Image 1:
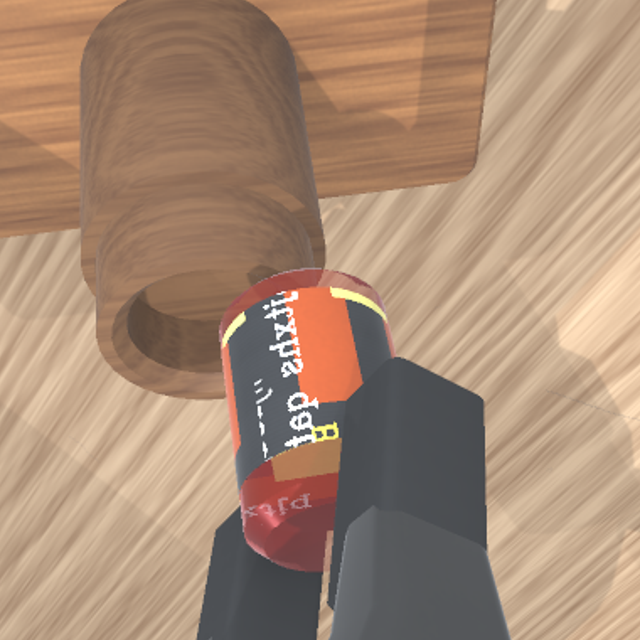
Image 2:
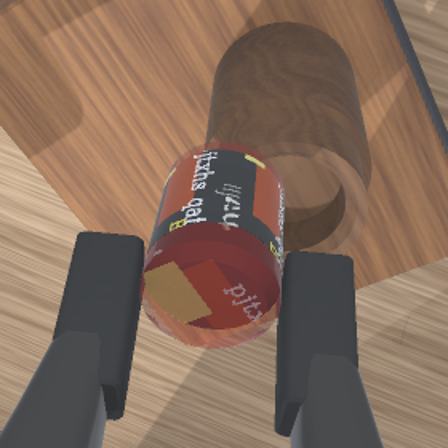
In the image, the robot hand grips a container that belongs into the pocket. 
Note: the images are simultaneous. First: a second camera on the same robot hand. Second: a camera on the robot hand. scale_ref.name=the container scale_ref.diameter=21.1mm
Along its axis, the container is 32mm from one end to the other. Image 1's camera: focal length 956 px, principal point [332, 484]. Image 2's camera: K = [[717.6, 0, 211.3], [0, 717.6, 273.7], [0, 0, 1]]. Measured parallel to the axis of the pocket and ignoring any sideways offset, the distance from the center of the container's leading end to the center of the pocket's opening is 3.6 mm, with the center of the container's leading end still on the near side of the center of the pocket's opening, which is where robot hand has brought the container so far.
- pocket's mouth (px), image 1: [211, 336]
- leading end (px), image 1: [300, 315]
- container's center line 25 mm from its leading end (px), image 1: [331, 484]
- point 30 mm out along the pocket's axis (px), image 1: [228, 535]
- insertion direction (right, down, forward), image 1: [-0.13, -0.87, 0.48]
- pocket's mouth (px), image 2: [287, 212]
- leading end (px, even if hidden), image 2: [225, 188]
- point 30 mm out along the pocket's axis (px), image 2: [290, 322]
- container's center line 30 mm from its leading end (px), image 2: [209, 298]
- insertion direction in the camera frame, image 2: [0.06, -0.65, 0.76]
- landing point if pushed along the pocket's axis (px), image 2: [226, 177]
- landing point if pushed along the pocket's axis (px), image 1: [297, 293]
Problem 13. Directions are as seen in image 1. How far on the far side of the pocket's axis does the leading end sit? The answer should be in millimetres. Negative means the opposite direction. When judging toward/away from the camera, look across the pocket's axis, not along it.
-7
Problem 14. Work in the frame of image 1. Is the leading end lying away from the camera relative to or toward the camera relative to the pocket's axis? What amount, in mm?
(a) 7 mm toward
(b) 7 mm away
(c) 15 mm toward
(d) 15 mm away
a
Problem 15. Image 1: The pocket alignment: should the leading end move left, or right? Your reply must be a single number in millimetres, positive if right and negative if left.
-12
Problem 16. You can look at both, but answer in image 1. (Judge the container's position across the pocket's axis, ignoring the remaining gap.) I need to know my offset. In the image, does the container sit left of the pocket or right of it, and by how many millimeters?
Right of it, 12 mm
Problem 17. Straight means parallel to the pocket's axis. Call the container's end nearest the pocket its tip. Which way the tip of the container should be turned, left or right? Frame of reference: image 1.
It should be turned to the right.
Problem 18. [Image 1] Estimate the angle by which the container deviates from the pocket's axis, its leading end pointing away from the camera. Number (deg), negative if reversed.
1.0
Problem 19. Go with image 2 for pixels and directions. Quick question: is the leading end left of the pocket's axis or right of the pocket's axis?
left
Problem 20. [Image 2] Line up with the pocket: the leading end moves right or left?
right
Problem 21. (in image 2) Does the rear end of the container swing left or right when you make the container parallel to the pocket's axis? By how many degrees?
right, 1.7°
